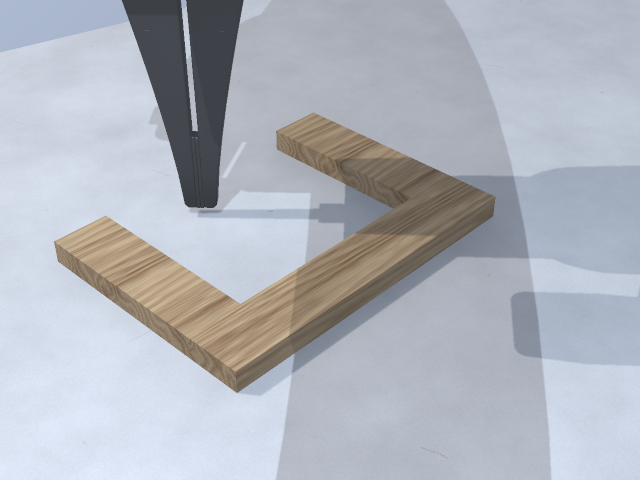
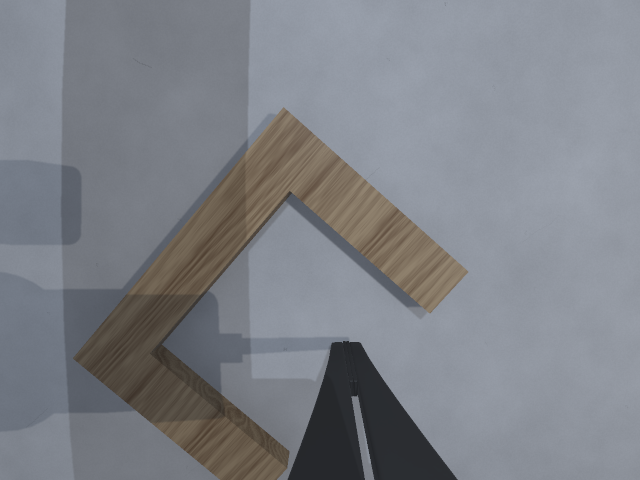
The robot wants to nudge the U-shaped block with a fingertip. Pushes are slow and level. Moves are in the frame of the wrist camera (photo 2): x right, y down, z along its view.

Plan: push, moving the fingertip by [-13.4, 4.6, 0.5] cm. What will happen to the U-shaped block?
It slides, and turns clockwise by about 20° (seen from above).

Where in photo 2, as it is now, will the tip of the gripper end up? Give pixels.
[97, 428]

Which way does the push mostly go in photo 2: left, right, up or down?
left
